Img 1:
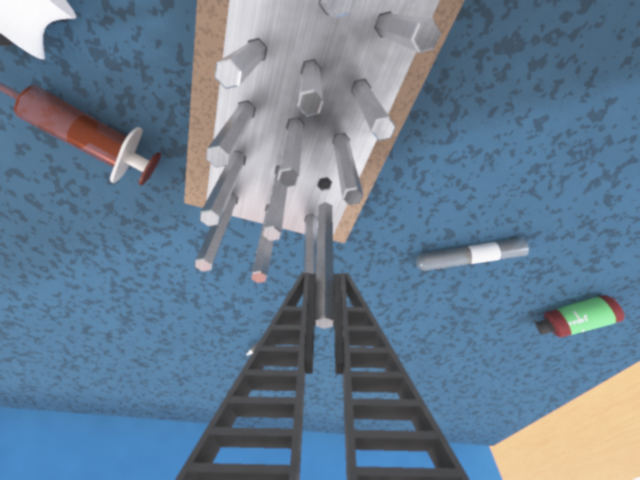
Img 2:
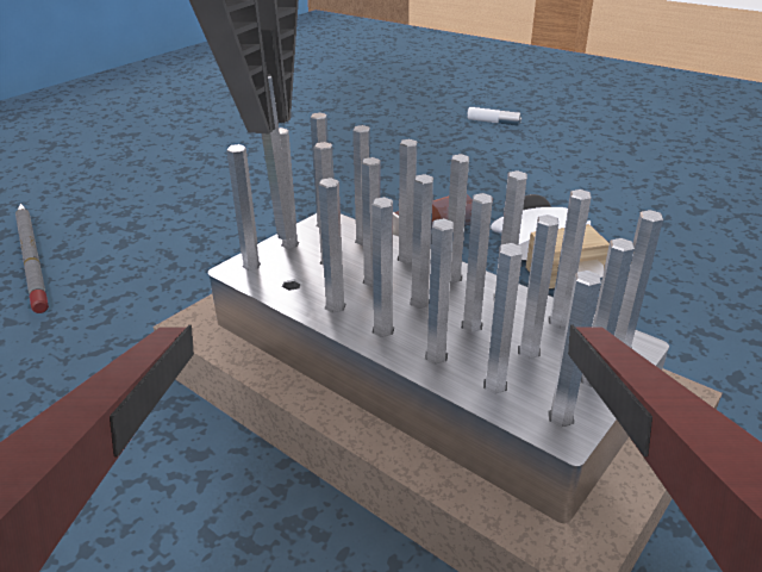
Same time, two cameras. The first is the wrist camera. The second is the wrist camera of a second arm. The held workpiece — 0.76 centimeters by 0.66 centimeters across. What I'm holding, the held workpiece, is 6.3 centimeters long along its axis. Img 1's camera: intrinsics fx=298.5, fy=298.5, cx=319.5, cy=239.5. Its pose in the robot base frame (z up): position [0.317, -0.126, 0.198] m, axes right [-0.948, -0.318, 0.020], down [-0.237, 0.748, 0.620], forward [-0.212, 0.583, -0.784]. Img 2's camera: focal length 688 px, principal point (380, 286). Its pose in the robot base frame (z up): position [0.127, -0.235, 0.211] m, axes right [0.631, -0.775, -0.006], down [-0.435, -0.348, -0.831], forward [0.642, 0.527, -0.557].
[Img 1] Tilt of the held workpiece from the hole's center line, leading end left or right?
Right

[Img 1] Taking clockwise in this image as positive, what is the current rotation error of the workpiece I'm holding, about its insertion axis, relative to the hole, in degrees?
-19°

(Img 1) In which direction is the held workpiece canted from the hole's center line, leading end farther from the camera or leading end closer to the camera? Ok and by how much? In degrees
Closer, 4 degrees

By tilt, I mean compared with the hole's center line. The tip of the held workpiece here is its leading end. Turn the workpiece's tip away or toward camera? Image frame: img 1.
away
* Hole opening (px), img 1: (324, 184)
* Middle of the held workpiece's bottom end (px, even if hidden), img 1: (325, 207)
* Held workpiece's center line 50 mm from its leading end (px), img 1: (324, 291)
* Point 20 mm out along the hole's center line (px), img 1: (326, 203)
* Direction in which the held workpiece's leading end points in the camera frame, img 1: [0.02, -0.68, 0.73]
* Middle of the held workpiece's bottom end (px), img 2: (286, 236)
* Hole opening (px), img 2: (291, 284)
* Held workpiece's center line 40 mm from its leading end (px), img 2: (271, 139)
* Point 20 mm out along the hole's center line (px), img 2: (287, 243)
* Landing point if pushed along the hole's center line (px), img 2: (290, 283)
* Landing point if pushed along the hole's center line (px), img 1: (324, 185)
